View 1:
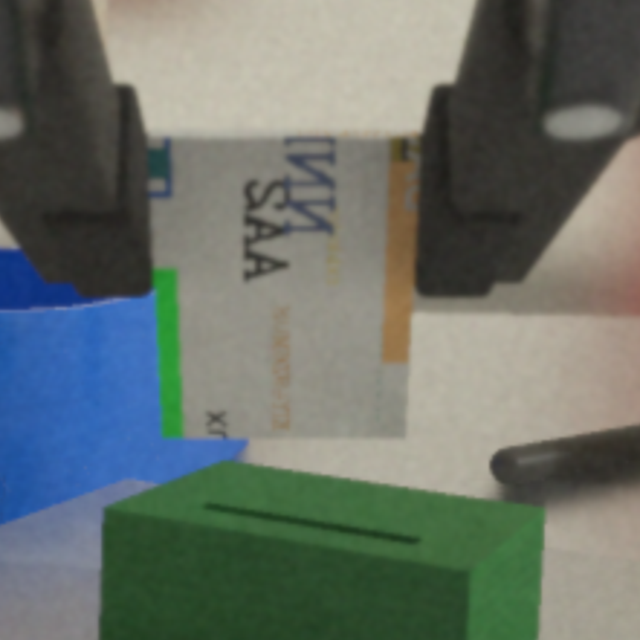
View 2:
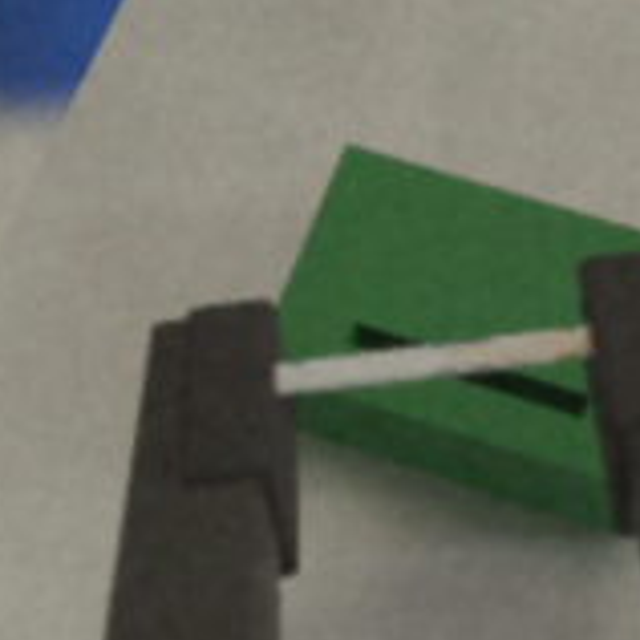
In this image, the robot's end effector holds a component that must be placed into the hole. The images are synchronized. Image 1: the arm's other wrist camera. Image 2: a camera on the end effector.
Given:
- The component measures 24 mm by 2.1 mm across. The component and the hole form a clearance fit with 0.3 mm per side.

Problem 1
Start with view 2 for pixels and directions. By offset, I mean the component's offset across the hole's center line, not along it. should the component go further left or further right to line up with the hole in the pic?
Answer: further right

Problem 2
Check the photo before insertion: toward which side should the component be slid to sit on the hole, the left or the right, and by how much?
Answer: The right, 2.4 mm

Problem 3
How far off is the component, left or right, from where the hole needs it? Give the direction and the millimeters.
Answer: 2.4 mm left

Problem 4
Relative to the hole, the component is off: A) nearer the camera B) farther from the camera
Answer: A

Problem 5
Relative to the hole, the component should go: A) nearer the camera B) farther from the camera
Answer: B

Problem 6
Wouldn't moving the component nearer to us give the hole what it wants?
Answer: No

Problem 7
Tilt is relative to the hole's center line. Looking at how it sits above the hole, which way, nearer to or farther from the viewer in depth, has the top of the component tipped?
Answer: Toward the viewer

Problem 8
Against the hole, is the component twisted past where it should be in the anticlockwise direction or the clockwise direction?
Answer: anticlockwise
